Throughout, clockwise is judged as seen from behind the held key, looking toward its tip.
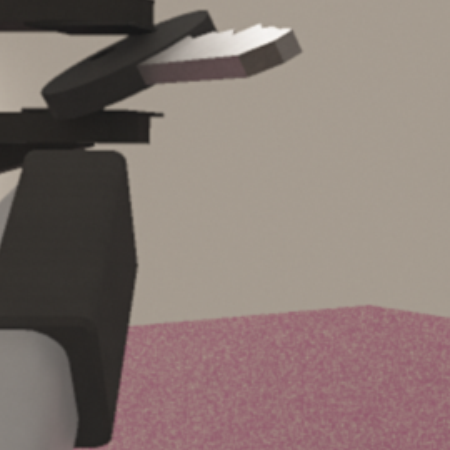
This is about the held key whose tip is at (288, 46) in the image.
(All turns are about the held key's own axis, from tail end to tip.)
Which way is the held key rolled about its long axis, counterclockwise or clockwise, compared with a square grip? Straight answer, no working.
clockwise
